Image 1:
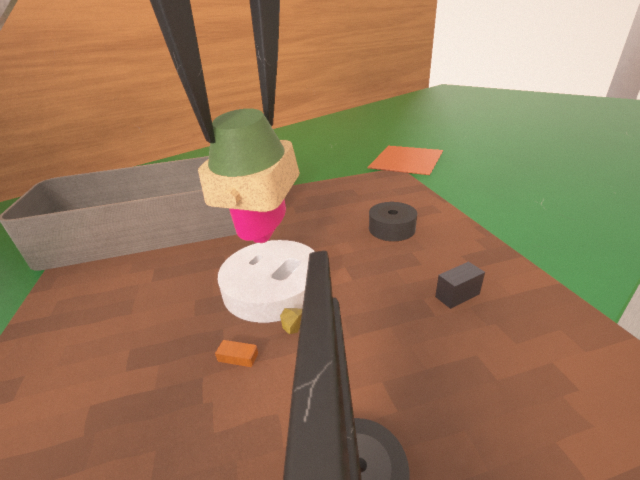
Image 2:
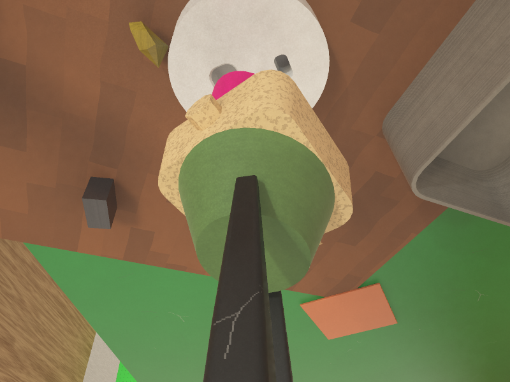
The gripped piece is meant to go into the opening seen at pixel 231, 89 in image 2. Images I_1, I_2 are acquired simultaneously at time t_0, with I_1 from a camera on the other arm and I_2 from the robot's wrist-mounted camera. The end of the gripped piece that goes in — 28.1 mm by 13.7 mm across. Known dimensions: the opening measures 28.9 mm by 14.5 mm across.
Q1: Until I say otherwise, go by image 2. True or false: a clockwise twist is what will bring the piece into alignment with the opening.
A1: True
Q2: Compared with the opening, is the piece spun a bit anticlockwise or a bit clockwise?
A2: anticlockwise
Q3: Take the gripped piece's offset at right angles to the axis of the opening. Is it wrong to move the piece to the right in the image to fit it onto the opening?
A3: Yes
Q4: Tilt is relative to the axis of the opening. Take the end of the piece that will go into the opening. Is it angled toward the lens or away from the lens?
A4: Away from the lens
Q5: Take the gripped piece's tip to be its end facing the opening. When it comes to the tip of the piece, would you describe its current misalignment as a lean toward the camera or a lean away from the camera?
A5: Away
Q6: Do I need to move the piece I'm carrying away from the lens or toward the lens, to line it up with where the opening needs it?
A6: I need to move it away from the lens.
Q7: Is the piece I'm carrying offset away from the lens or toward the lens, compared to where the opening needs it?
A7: It's offset toward the lens.
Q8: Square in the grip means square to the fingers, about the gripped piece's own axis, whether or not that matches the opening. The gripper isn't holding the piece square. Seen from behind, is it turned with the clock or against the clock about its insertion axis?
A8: It's turned against the clock.
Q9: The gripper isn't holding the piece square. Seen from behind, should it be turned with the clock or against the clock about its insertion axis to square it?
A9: It should be turned with the clock.
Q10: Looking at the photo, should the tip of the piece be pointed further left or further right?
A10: It should be pointed further left.
